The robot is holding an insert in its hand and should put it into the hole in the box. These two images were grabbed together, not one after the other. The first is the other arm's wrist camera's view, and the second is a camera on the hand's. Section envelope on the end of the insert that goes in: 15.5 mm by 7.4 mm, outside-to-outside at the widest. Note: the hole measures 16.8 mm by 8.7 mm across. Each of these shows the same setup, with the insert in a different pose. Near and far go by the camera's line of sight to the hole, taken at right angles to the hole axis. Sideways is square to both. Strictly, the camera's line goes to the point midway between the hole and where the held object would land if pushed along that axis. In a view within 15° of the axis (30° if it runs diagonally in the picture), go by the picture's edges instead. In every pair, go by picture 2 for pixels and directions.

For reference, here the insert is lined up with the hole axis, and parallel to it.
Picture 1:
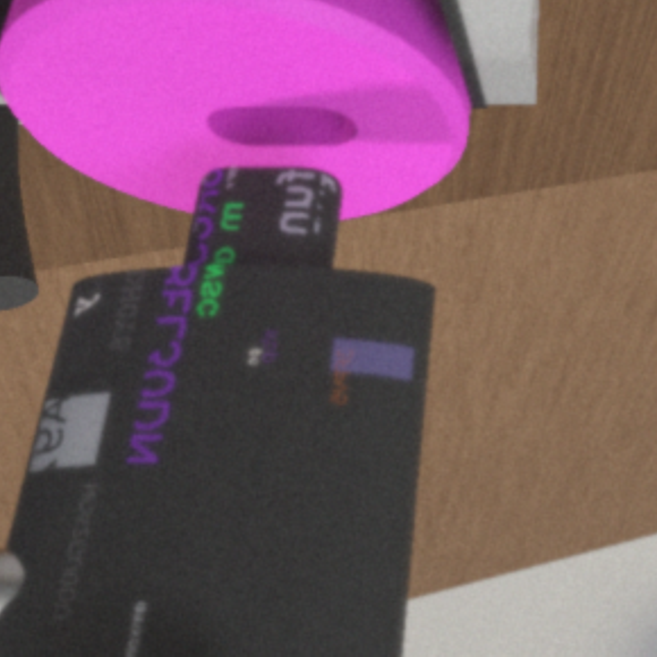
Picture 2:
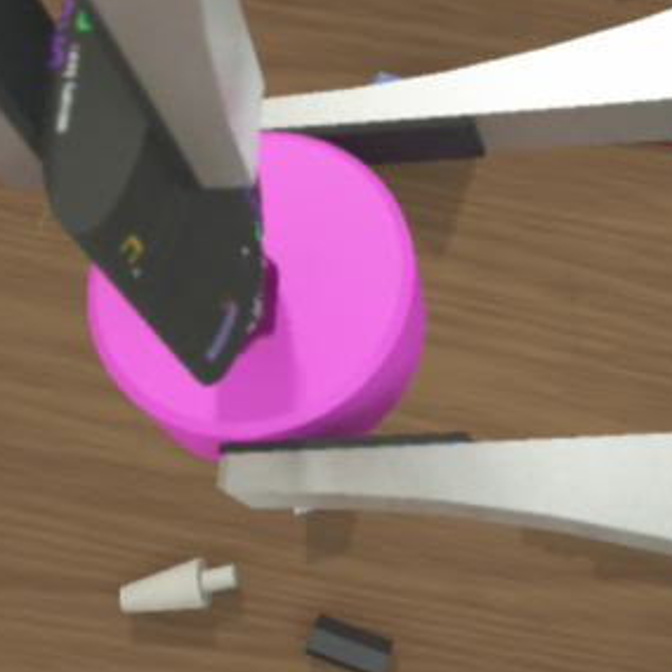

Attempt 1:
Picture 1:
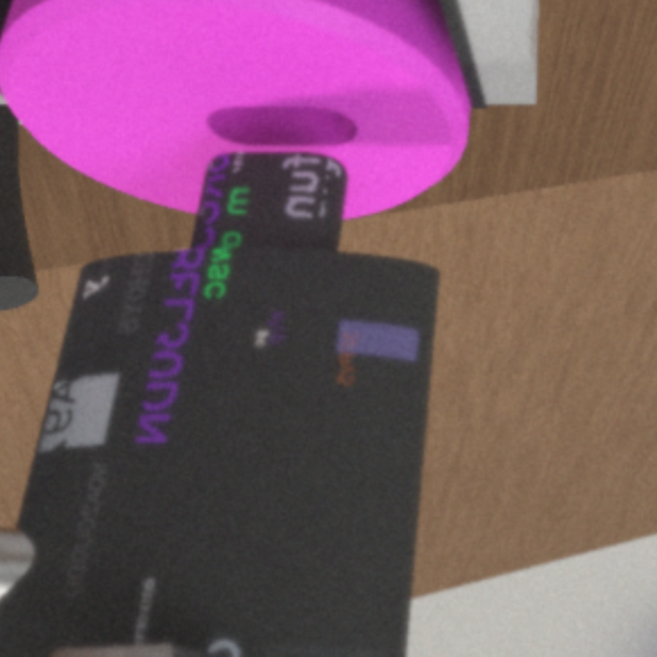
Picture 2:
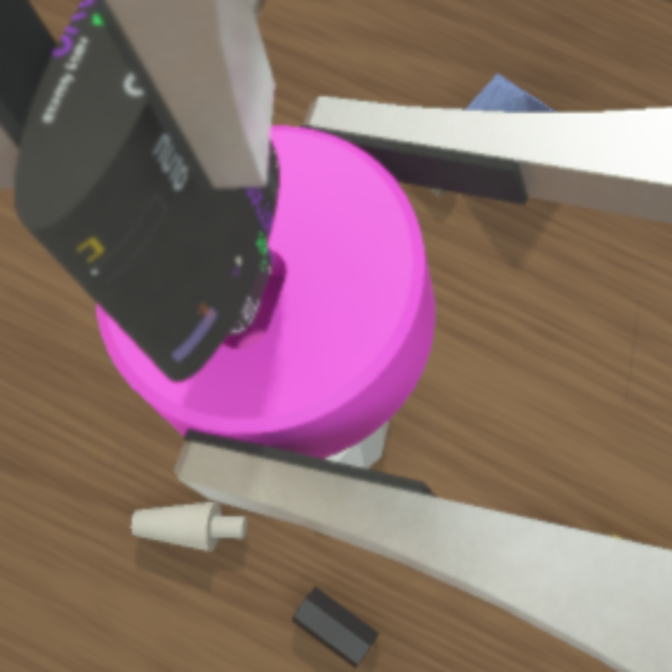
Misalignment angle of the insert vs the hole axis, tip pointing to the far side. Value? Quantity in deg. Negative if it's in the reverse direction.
0

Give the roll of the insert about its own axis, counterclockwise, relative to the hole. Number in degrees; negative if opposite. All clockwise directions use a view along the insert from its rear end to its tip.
0

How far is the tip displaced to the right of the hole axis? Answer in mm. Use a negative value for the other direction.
0

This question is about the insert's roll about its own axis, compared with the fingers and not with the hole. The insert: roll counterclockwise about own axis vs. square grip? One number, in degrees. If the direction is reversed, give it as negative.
-15

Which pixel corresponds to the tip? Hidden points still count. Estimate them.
(240, 287)

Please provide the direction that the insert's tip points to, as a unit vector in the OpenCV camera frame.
[-0.01, 0.43, 0.90]
